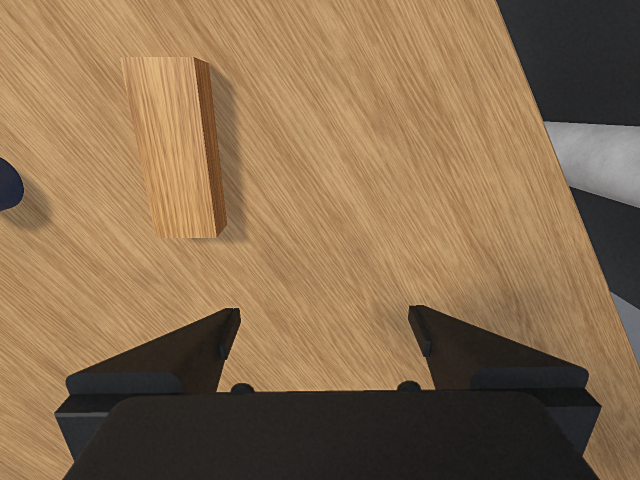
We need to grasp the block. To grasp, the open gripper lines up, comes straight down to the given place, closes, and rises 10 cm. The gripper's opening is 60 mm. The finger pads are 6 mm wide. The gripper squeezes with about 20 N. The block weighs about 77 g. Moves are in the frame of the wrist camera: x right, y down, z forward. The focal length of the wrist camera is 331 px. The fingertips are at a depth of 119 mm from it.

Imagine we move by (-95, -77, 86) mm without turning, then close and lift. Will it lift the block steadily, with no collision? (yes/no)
no

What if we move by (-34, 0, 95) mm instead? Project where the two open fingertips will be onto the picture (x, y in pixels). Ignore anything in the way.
(223, 281) and (315, 279)

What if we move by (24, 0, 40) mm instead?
(310, 295) and (435, 293)

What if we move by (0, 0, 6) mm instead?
(244, 310) and (403, 308)
